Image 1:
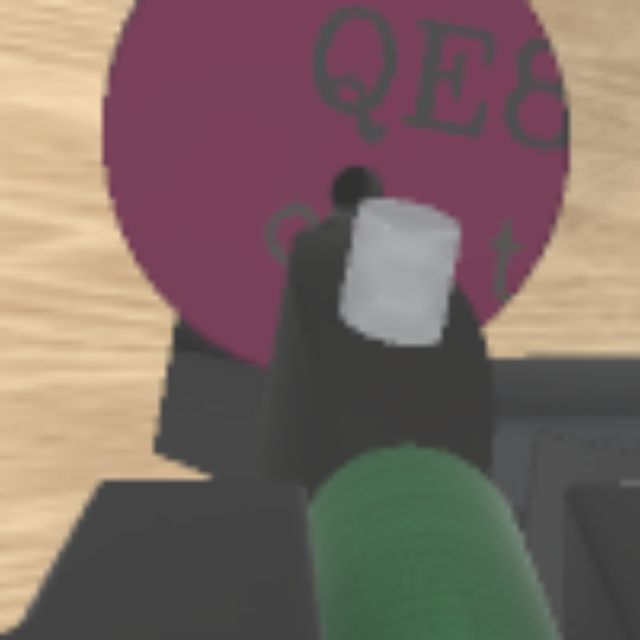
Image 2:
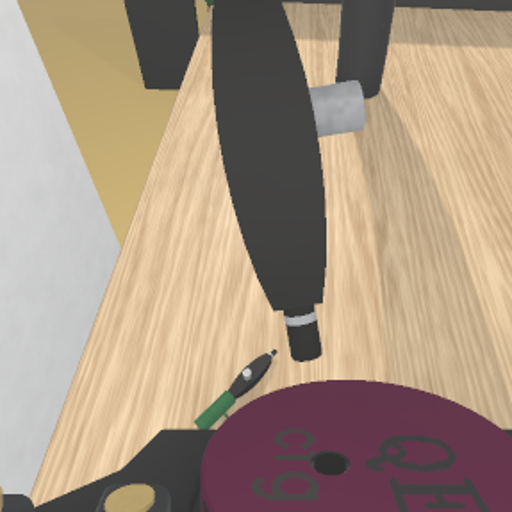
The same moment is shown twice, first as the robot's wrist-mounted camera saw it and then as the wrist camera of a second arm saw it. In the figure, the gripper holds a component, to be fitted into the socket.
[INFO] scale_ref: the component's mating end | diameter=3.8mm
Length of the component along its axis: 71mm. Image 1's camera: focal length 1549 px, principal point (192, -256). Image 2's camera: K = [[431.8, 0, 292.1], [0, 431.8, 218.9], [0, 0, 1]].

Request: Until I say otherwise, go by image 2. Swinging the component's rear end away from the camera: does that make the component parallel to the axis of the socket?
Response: no
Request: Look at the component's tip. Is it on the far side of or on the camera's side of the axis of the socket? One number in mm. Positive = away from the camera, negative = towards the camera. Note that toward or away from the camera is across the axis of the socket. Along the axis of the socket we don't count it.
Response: 3
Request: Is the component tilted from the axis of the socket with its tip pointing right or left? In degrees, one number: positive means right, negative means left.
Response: 10
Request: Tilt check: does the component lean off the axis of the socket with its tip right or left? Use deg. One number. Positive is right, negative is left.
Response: 10
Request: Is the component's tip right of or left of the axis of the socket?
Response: left
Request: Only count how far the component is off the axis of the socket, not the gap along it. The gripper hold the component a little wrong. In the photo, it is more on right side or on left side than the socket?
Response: Left side
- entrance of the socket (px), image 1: (357, 193)
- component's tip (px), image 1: (335, 242)
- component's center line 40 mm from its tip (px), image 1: (398, 516)
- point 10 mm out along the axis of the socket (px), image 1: (378, 211)
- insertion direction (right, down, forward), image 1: [-0.05, 0.15, 0.99]
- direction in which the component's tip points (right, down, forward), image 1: [0.02, -0.01, 1.00]
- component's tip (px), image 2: (307, 355)
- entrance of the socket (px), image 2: (330, 462)
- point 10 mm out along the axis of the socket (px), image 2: (330, 377)
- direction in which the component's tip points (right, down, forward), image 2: [0.17, 0.99, 0.04]
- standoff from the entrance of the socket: 11 mm
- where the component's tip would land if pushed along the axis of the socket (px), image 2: (306, 446)
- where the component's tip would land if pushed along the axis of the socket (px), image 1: (315, 219)
